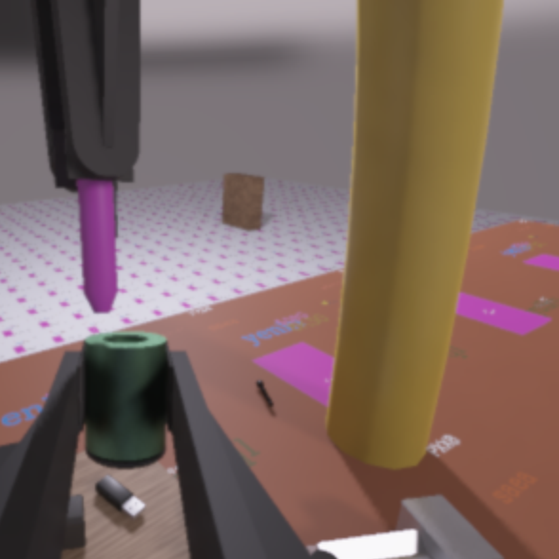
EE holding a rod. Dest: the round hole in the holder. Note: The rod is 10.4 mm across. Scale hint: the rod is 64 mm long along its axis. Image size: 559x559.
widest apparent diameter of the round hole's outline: 41 px
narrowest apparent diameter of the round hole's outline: 8 px
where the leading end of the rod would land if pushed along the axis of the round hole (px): [102, 338]
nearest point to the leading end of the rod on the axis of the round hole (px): [125, 313]
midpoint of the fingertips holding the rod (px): [94, 185]
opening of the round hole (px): [125, 338]

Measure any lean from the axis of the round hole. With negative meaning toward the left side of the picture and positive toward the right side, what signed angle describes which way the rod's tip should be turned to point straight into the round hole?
-3°

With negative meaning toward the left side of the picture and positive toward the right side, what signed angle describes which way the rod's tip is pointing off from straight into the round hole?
+3°
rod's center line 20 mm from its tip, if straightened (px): [101, 244]
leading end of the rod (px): [101, 313]
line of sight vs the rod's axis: 88°

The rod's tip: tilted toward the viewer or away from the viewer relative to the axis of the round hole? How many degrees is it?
6° toward
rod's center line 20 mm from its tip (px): [98, 245]
